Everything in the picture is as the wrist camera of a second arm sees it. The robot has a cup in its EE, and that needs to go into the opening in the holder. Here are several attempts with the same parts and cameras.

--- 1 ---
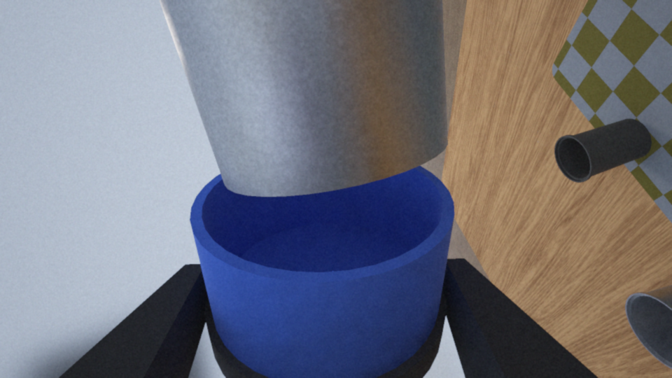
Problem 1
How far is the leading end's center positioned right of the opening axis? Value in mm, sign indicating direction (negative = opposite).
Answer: +2
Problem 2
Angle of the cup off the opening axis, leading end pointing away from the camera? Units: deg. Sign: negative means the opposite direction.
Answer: -10.4
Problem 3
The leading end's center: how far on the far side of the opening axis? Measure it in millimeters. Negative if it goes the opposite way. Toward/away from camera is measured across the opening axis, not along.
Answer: +3

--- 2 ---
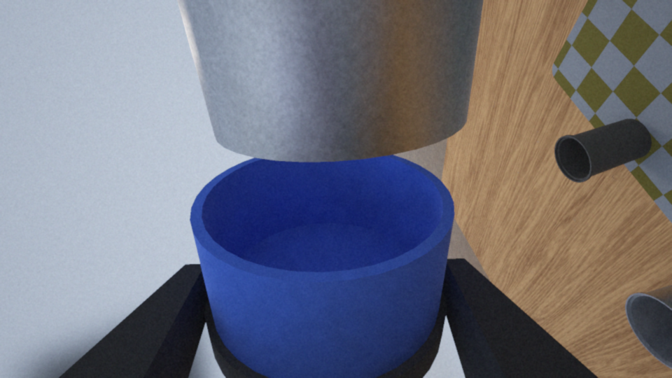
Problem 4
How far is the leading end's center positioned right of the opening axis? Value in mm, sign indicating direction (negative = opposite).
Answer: +3
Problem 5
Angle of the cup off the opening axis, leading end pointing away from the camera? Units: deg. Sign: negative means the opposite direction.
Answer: -3.1
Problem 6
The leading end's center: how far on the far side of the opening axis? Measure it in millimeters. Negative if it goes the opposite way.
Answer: 0

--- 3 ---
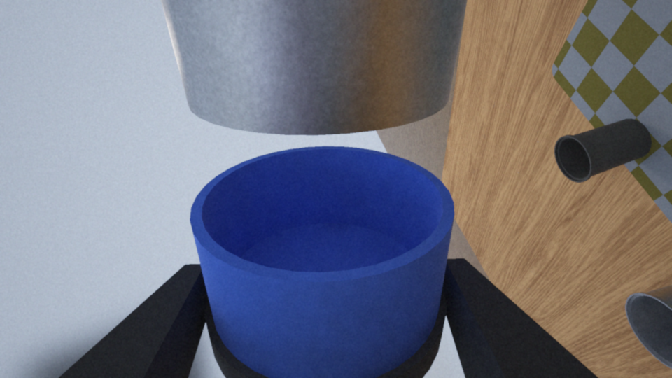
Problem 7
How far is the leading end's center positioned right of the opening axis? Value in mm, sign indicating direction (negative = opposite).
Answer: 0
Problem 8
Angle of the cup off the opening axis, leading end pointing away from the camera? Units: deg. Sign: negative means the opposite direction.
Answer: 0.0
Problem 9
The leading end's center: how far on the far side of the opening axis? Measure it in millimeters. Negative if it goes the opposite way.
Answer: 0

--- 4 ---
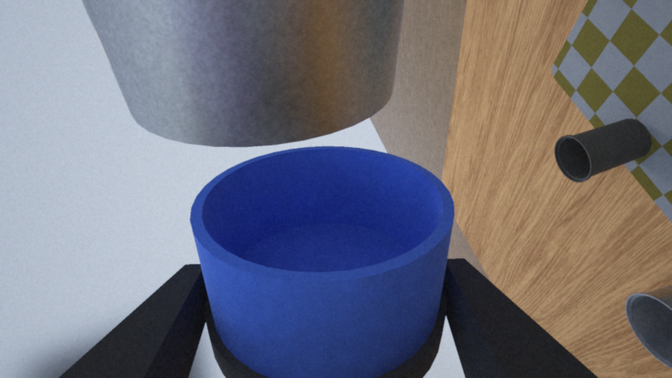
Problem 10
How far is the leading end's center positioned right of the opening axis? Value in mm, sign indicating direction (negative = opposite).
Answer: -9
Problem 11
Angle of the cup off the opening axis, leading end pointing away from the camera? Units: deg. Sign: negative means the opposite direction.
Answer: +7.1
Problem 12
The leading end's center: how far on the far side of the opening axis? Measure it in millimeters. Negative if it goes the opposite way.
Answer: +1

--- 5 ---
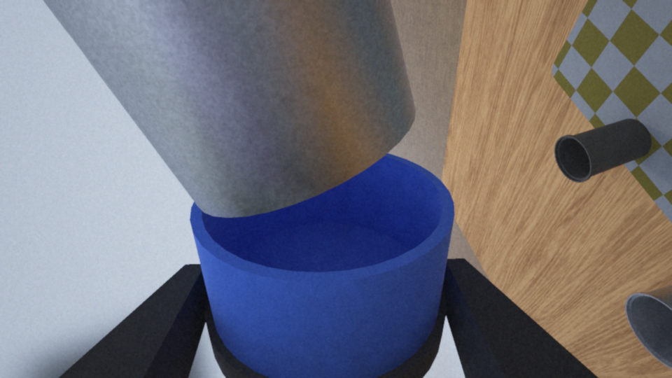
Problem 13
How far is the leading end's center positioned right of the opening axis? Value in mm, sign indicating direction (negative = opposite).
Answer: -3
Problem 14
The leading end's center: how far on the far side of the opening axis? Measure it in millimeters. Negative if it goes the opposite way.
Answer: +1

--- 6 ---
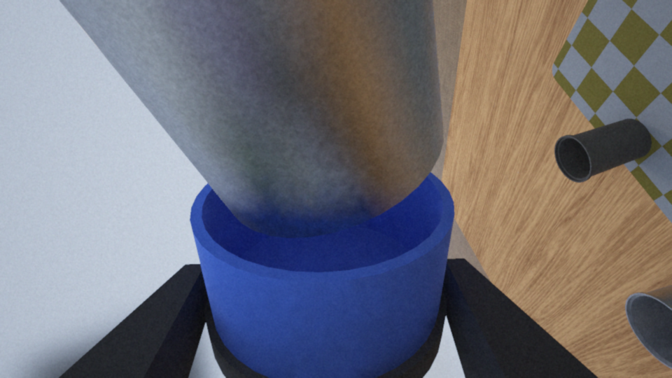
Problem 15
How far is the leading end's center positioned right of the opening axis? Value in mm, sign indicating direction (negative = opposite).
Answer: +1
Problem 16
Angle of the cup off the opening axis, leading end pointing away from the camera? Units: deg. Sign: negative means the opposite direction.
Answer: +12.3
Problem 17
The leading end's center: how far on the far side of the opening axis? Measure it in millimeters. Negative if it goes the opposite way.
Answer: +2

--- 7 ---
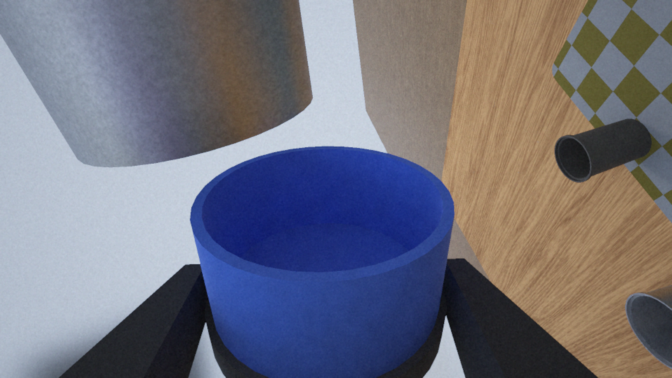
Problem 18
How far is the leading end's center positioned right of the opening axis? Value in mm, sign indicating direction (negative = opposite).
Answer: -20
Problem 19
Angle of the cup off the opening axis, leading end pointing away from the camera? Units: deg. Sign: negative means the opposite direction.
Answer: -2.0
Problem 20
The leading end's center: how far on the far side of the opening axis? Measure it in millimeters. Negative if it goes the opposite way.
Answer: +9

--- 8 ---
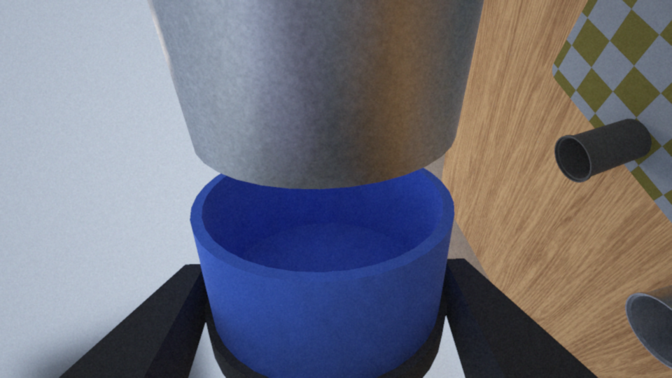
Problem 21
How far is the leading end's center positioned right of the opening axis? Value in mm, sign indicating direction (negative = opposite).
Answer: +1
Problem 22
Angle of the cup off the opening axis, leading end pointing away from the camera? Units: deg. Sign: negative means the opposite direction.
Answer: +2.9
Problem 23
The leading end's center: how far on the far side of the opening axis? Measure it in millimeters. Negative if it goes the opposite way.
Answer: -3
